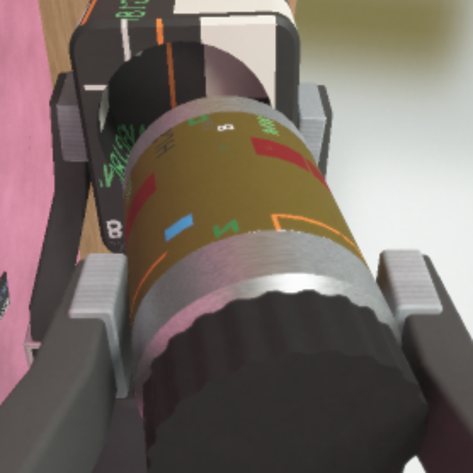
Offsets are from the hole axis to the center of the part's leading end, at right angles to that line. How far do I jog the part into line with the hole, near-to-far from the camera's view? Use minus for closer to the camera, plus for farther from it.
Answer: -1.0 mm
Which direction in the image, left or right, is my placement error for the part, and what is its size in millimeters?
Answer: Right, 7.8 mm
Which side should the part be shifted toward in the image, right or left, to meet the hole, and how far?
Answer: Left, 7.8 mm
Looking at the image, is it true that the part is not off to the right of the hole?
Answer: No
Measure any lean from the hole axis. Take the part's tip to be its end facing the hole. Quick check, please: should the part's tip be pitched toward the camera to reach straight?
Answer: No
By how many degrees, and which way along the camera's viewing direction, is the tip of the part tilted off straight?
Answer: 2° toward the camera
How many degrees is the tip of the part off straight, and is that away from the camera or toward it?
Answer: 2°, toward the camera
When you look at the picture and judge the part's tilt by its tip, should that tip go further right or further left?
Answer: The tip should go further right.
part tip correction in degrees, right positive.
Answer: 7
